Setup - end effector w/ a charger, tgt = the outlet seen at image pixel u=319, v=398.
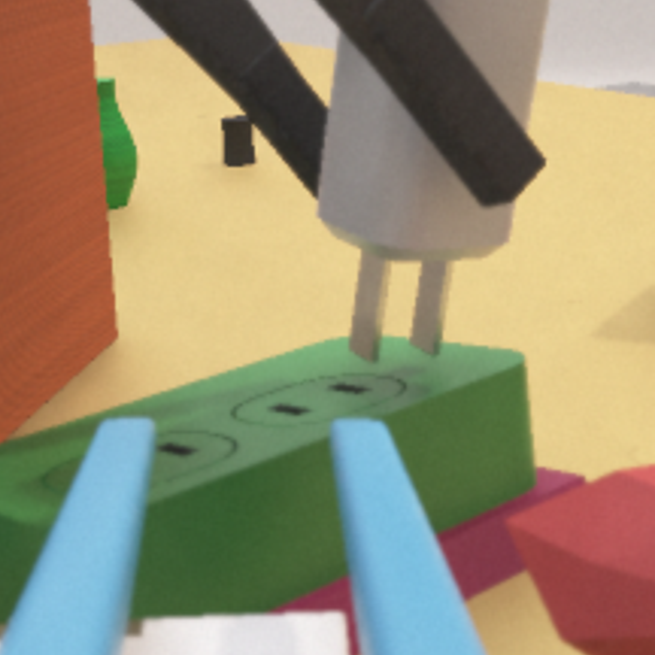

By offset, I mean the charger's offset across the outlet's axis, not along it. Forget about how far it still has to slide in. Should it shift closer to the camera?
Yes
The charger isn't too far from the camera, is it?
Yes, it is.
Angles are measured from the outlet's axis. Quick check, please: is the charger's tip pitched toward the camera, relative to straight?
No
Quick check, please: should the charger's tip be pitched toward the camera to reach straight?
Yes
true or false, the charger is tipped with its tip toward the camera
false
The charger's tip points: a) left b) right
a
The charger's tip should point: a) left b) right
b
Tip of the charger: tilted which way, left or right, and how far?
14° to the left
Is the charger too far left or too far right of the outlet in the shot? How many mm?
Right, 12.8 mm
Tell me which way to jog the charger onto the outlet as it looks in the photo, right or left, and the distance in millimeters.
Left, 12.8 millimeters
